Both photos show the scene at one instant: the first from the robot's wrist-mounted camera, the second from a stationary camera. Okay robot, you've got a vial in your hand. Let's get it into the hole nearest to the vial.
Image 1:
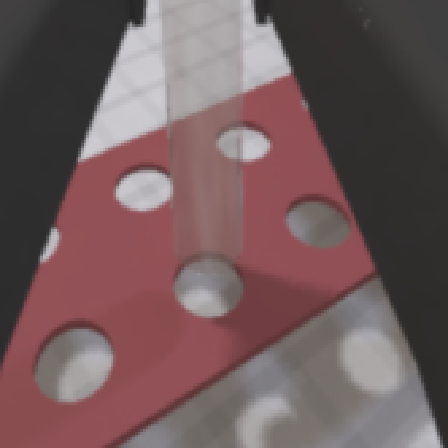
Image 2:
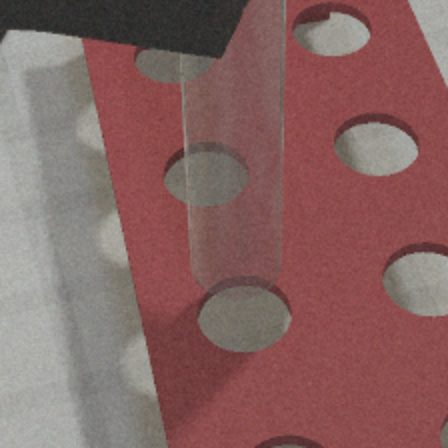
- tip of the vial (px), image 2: (236, 266)
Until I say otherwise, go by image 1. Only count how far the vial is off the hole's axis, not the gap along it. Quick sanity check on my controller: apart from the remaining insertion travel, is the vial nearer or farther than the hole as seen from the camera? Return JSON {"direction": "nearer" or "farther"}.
{"direction": "nearer"}
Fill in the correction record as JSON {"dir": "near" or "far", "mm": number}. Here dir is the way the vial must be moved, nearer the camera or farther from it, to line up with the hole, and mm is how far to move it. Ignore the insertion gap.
{"dir": "far", "mm": 1.0}
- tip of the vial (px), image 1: (208, 247)
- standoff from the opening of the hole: 10.9 mm
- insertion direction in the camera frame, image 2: [0.04, 0.72, 0.70]
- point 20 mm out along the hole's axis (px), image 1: (207, 207)
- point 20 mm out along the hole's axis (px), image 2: (241, 228)
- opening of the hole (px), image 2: (244, 313)
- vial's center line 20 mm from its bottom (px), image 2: (234, 175)
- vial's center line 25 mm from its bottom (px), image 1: (205, 145)
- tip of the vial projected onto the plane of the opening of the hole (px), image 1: (209, 286)
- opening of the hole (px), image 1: (208, 282)
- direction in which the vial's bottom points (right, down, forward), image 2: [0.02, 0.72, 0.69]
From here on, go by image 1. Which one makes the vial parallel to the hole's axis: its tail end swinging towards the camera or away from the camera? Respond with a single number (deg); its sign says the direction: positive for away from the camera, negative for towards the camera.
0
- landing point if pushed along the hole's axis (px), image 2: (237, 311)
